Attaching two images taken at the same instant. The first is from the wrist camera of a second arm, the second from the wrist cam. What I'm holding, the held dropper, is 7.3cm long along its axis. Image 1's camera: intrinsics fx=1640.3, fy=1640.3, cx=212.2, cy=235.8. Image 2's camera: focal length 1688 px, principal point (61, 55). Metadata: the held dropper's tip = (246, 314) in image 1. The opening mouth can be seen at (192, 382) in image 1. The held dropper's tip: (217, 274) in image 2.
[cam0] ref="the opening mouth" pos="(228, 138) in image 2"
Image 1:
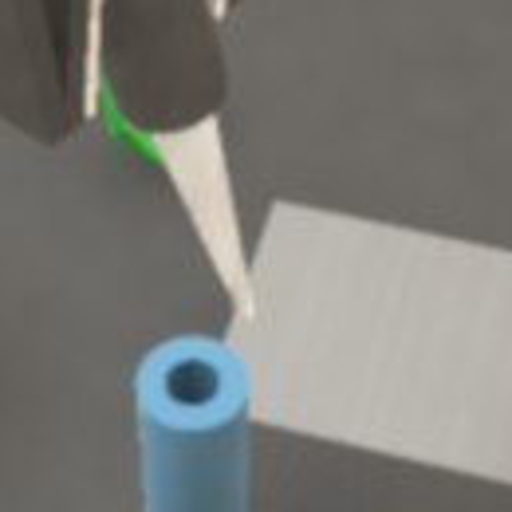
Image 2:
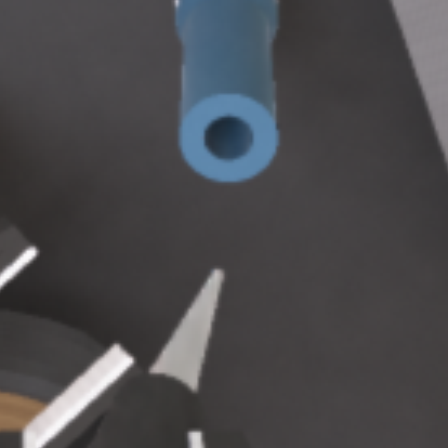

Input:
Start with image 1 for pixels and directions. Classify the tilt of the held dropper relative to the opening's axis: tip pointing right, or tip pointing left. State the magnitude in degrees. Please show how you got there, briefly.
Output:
Tip at (246, 314)
30 mm back along its center line: (186, 134)
If it were straight, that would be at (249, 111)
The difference has a component of 63.0 px left
At about 11.29 px/mm, that's 63.0 / 11.29 = 5.6 mm
Its tail end leans asin(5.6 / 30) = 11° that way, so its tip points right
So: Right, 11°
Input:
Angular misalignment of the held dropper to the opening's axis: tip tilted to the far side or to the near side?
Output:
Far side
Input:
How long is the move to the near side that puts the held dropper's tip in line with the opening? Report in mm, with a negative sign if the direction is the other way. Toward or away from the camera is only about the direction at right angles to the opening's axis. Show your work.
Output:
Image 1: tip at (246, 314), opening at (192, 382)
Image 2: tip at (217, 274), opening at (228, 138)
Let g be the gap along the axis, d the offset away from image 1's camera, and s the offset to the right in image 1
s ≈ 6.0 mm
In image 1 it looks 6.8 mm out along the axis: 0.57 g + 0.82 d - 0.02 s = 6.8
In image 2 it looks 16.8 mm out along the axis: 0.43 g - 0.52 d + 0.73 s = 16.8
Solving: g = 21.2 mm, d = -6.3 mm
So: -6.3
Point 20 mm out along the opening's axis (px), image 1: (189, 274)
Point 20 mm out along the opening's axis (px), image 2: (229, 209)
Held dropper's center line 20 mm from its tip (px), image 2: (187, 346)
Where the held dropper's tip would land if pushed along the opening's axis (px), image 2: (217, 194)
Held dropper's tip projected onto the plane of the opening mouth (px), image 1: (245, 427)
